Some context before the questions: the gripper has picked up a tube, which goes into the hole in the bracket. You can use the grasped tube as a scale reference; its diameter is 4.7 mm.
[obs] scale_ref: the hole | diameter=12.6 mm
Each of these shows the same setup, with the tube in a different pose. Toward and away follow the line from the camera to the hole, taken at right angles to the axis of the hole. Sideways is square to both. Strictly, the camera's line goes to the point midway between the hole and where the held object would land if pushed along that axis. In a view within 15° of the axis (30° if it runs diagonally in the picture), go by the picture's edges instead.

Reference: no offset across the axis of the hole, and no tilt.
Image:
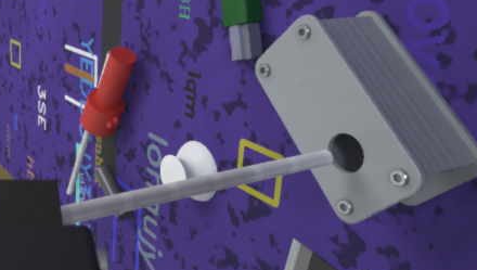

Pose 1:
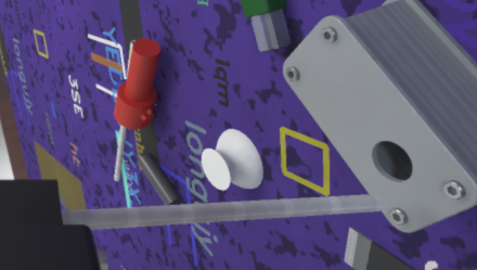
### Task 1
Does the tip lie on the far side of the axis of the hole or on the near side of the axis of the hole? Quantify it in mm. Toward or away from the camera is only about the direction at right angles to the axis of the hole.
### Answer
1 mm to the near side

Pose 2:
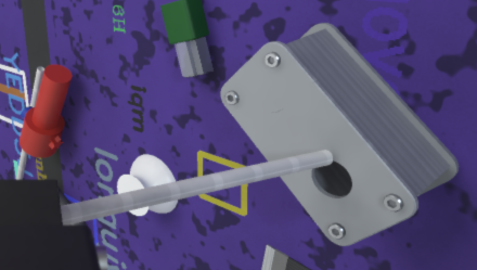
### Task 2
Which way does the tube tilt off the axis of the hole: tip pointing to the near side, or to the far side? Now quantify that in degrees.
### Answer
3° to the near side

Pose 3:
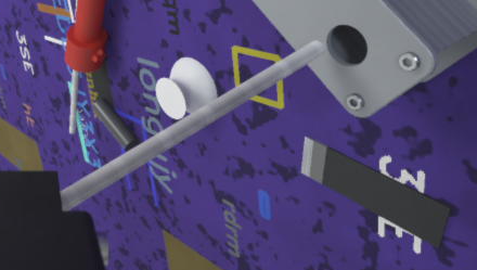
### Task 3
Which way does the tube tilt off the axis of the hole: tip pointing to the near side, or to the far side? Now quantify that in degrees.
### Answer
4° to the near side
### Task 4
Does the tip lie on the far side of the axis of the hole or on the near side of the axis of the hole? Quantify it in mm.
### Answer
4 mm to the far side

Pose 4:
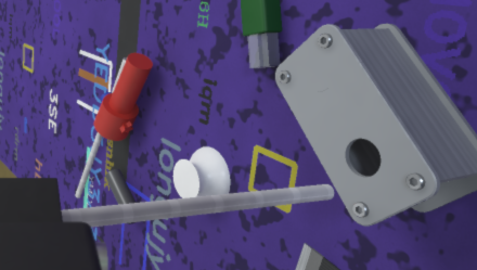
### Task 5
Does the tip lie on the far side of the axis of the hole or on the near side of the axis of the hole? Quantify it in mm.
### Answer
0 mm

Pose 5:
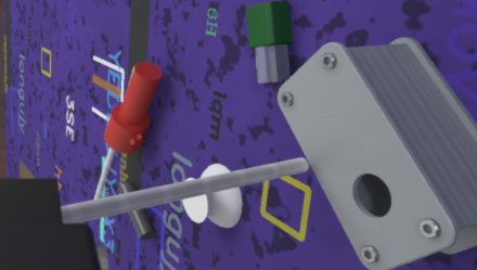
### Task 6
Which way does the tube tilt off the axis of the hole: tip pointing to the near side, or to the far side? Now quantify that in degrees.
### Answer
10° to the far side
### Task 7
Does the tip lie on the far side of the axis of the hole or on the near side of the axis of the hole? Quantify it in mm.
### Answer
19 mm to the far side

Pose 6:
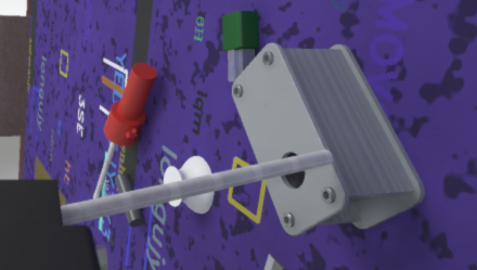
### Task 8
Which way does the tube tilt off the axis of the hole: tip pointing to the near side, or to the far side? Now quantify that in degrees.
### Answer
7° to the far side
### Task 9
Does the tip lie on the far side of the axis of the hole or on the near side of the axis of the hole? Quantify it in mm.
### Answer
21 mm to the near side

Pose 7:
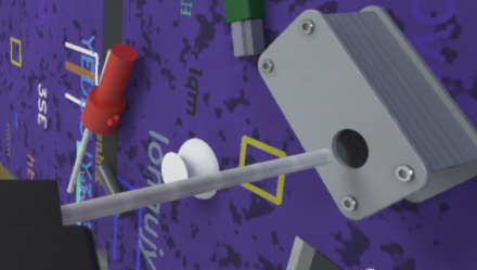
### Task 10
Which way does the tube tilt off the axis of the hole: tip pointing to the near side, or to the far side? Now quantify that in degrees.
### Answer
0°
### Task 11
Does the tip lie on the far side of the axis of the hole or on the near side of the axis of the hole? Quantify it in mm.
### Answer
2 mm to the far side
